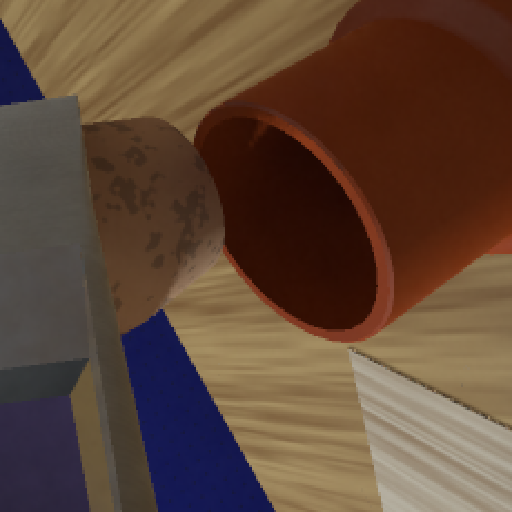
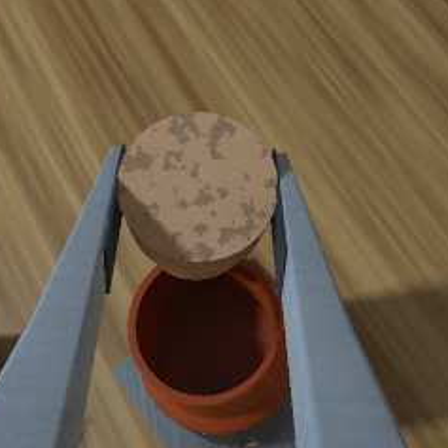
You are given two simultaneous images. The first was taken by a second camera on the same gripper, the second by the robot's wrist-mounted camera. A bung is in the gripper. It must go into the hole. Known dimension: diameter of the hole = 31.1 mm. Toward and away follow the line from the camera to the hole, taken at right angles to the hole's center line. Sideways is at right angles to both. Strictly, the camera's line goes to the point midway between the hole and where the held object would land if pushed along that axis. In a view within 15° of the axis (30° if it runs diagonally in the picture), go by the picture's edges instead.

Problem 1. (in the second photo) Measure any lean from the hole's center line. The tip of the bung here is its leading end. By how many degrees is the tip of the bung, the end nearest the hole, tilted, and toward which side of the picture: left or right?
7.1° to the left

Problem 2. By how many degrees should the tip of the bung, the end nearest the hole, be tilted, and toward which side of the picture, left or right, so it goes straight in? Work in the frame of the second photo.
7.1° to the right

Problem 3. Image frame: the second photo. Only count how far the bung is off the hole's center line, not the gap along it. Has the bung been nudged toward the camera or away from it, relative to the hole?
Away from it
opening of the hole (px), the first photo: (279, 225)
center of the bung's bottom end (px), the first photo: (169, 195)
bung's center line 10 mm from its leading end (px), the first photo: (114, 218)
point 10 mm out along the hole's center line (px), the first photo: (221, 262)
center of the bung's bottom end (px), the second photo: (196, 227)
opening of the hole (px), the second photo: (204, 322)
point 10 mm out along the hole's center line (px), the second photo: (198, 312)
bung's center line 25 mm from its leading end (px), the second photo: (197, 186)
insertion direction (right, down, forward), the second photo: [0.10, 0.43, 0.90]
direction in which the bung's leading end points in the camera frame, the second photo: [-0.04, 0.43, 0.90]
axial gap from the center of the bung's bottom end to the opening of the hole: 1.8 mm
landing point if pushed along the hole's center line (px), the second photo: (197, 229)
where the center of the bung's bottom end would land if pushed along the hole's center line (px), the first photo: (178, 190)
